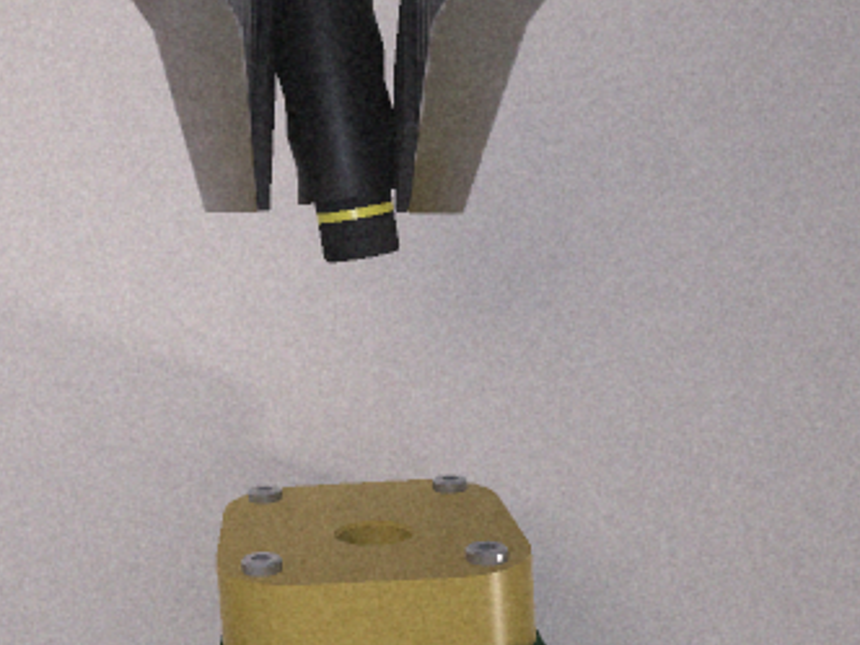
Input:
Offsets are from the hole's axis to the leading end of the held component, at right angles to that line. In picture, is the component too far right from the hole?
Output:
Yes
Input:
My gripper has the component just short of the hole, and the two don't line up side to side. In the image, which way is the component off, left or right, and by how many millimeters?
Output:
Right, 1 mm
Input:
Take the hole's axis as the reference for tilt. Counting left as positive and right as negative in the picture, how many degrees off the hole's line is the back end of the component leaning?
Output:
5°
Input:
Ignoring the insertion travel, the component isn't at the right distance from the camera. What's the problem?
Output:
It's too close to the camera.
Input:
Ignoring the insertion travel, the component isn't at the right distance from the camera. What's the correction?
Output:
Move it farther from the camera.
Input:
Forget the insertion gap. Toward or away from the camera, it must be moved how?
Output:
Away from the camera
